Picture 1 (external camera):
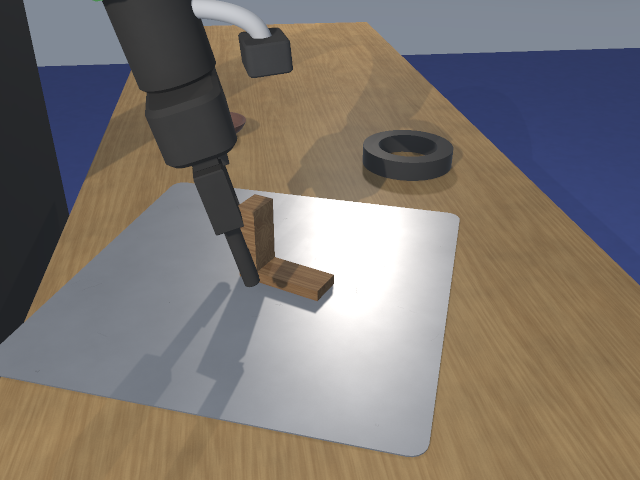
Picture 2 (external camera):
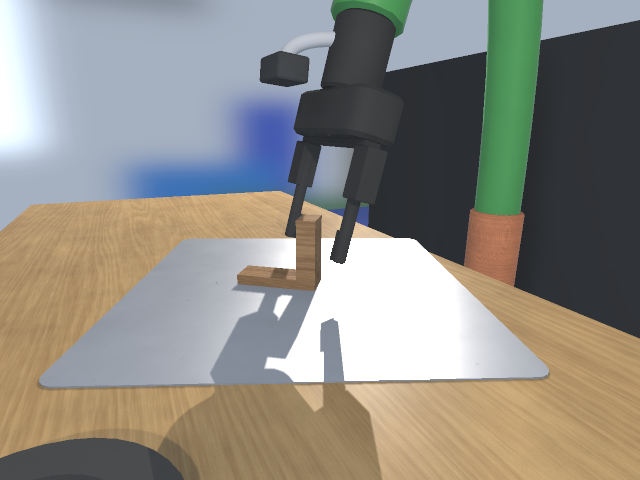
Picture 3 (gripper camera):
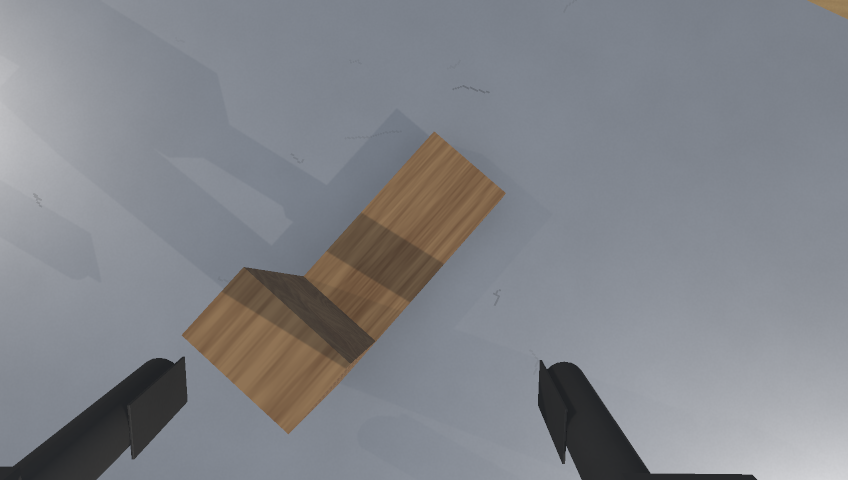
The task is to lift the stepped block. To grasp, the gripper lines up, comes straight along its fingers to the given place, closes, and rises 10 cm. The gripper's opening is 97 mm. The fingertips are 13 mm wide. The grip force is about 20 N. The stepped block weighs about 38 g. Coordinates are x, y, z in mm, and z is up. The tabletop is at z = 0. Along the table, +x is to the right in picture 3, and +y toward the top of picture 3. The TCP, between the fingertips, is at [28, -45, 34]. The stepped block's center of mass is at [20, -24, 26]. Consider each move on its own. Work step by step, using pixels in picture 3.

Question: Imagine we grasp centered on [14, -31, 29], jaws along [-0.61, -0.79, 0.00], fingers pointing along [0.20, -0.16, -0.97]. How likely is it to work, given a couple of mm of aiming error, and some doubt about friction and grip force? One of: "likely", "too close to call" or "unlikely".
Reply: Open fingertips: [205, 464] and [417, 194]
Their height above the table: 29 mm
Way in: clear.
The fingers overlap it by 46 mm from their tips.
Width at the pads: 19 mm
Once gripped, the pads press on it head-on.
Weight: about 38 g
Center of mass: [339, 300]
The pads can hold that.
Answer: likely

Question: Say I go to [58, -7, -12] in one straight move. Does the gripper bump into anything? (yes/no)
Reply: Path of the gripper's tip: [362, 380] to [460, 254]
Height above the table: 34 mm to -12 mm
After 31 mm, a finger hits the stepped block at [261, 322].
Answer: yes
